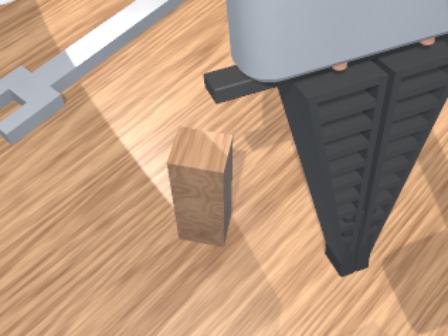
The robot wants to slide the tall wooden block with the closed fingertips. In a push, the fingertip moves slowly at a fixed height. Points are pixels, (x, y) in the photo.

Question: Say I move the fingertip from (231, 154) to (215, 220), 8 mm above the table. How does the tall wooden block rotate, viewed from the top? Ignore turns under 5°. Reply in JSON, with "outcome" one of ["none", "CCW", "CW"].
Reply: {"outcome": "CW"}
